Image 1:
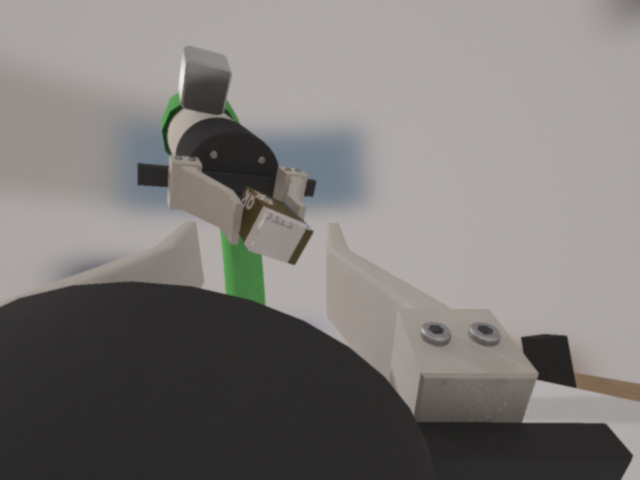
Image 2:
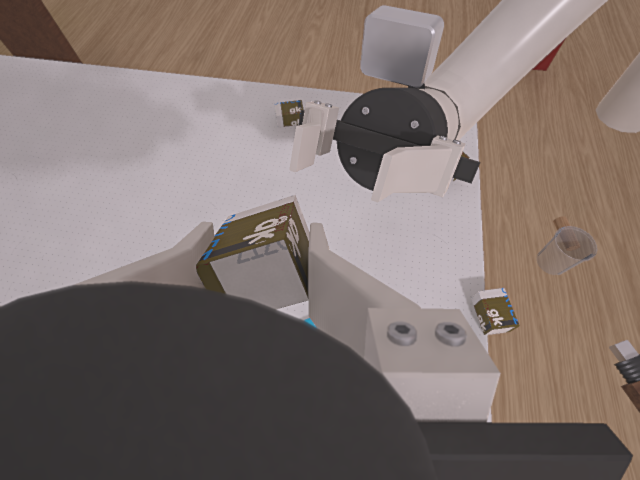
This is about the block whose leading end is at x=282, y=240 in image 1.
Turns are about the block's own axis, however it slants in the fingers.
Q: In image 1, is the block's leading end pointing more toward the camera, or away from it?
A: toward
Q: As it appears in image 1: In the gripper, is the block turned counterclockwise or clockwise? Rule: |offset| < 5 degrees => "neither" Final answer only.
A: clockwise
